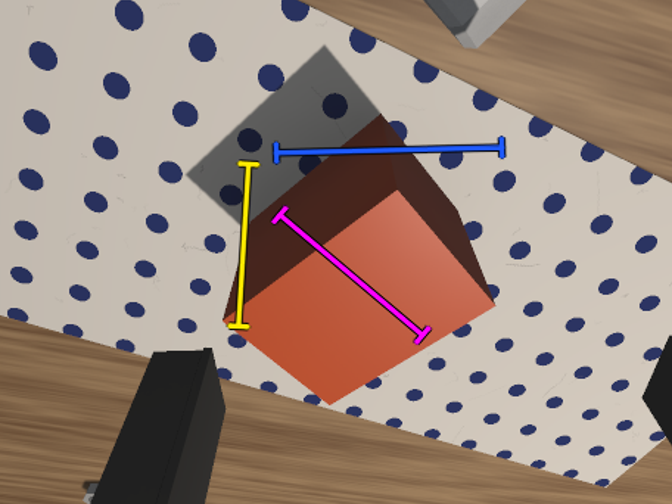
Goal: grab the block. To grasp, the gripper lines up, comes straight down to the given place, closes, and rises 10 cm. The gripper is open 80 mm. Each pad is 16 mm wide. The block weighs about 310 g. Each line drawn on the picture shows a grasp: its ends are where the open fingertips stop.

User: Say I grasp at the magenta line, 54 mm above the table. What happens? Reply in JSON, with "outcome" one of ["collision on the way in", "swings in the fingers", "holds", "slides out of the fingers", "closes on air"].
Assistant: {"outcome": "holds"}
